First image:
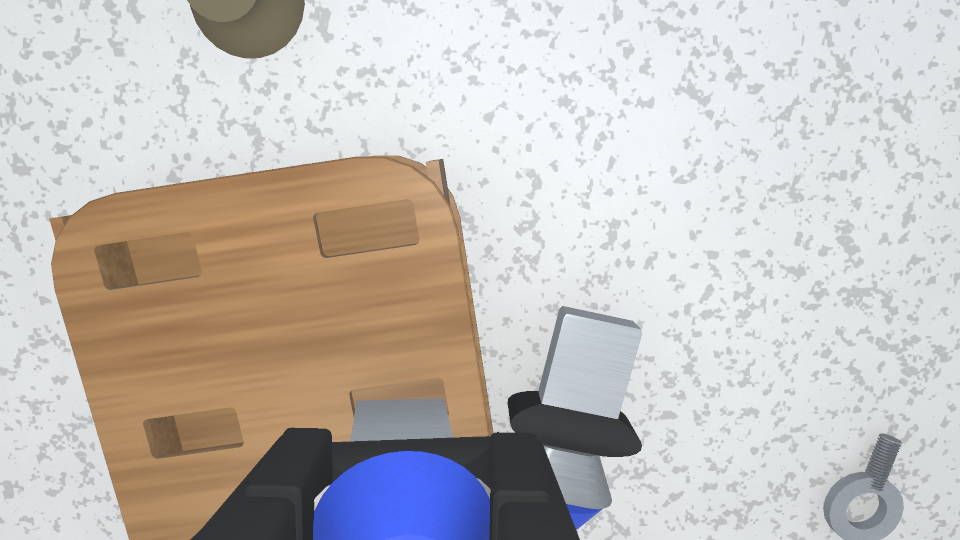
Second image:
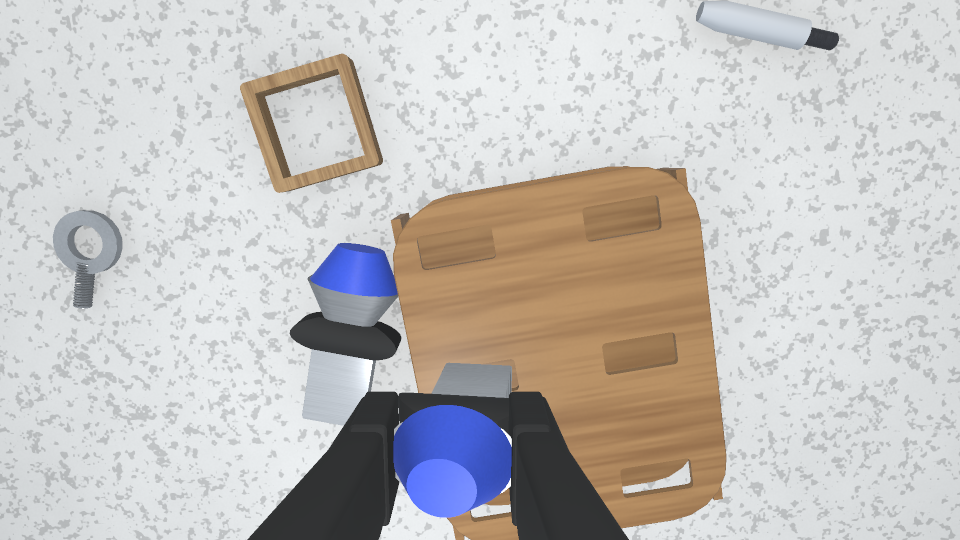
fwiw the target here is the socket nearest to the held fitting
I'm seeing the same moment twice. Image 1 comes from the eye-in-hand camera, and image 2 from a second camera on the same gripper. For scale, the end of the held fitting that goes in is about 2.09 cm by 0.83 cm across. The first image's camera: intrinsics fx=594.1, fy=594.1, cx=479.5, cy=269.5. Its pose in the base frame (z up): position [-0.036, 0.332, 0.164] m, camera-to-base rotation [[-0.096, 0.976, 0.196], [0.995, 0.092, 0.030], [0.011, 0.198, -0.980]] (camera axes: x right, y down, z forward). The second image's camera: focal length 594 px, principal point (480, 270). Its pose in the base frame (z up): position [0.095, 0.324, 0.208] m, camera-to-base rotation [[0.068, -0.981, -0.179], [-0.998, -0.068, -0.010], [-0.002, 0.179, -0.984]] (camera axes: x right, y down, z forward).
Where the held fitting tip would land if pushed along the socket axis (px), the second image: (479, 374)
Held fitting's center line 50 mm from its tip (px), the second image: (450, 460)
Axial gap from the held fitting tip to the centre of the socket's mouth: 1.6 mm

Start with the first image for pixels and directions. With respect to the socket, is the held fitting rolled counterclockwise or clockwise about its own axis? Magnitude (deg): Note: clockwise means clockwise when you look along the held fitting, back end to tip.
Clockwise, 10°
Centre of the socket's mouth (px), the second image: (481, 380)
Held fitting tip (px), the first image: (400, 415)
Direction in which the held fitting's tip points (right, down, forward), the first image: [-0.14, -0.15, 0.98]
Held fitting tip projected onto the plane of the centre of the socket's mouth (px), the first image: (401, 412)
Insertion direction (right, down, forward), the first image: [-0.01, -0.20, 0.98]
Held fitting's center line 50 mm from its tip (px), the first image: (404, 535)

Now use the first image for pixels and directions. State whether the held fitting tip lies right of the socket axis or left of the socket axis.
Right

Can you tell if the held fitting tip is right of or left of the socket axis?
Right
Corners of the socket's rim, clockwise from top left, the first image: (348, 390), (442, 376), (449, 417), (356, 430)
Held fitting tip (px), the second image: (479, 375)
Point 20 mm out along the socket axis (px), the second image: (480, 405)
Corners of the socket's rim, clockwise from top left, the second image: (442, 370), (514, 358), (519, 389), (448, 401)
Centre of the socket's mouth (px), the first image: (399, 403)
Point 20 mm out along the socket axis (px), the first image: (387, 443)

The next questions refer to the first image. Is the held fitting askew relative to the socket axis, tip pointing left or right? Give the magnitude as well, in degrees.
Left, 6°

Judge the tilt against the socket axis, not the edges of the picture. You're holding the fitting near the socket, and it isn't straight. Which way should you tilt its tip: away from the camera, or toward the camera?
toward

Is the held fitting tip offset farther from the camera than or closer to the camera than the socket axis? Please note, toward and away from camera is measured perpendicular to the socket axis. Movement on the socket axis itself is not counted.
Farther

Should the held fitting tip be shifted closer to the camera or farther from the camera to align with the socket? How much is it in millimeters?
Closer, 1.9 mm

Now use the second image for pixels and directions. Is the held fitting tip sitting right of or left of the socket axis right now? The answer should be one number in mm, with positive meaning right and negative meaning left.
-0.6
